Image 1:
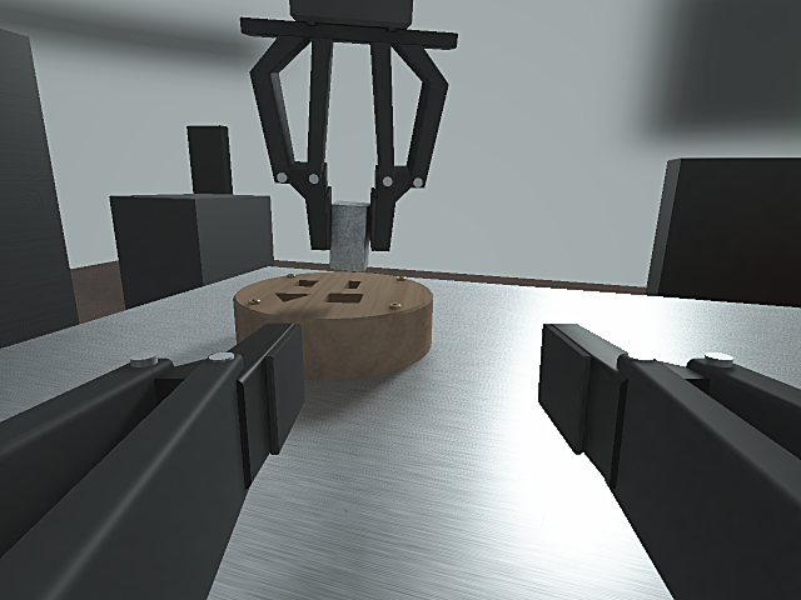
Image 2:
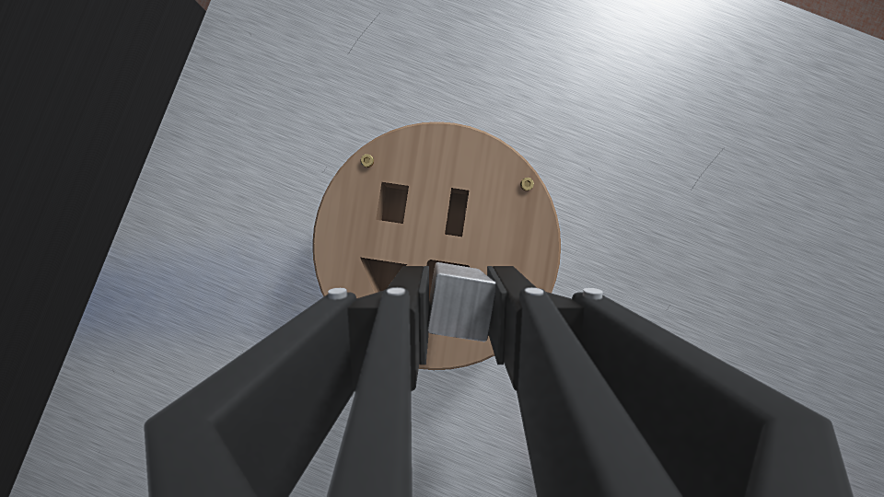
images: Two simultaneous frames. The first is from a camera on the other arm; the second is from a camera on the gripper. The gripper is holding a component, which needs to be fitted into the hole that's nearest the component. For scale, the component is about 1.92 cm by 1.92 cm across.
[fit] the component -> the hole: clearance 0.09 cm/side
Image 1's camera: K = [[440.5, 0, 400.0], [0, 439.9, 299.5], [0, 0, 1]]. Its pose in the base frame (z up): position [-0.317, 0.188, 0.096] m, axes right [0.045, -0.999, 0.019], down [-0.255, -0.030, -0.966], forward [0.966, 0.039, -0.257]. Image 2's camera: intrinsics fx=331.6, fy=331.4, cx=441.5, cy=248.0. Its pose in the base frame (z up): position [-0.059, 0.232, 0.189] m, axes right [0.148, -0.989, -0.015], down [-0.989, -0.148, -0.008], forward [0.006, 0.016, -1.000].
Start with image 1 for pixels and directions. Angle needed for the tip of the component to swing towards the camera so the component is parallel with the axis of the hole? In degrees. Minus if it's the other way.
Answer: 4
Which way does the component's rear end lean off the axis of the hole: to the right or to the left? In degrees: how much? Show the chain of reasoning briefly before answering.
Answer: Tip at [349, 267]
30 mm back along its center line: [351, 213]
If it were straight, that would be at [348, 212]
The difference has a component of 2.6 px to the right
At about 1.85 px/mm, that's 2.6 / 1.85 = 1.4 mm
Its rear end leans asin(1.4 / 30) = 3° that way, so its tip points to the left
=> right, 3 deg
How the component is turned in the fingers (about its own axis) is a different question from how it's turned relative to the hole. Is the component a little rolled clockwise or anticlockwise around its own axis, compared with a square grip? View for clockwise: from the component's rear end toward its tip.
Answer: clockwise
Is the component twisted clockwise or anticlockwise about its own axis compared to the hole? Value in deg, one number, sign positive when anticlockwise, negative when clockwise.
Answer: -1
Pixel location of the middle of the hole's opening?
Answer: [343, 298]
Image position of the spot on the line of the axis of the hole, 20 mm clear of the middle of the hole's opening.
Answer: [343, 263]
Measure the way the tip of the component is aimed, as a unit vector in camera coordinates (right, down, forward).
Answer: [-0.07, 0.95, 0.31]
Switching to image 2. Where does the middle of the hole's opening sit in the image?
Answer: [446, 284]
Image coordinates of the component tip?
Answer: [454, 288]
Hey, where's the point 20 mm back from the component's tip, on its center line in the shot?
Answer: [458, 298]
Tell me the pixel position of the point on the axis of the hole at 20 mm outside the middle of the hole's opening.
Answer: [445, 289]
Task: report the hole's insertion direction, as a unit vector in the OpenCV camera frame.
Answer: [0.02, 0.01, 1.00]
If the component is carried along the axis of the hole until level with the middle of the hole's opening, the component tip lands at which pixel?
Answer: [453, 283]
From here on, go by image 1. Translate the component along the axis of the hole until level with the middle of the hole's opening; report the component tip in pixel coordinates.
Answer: [349, 297]
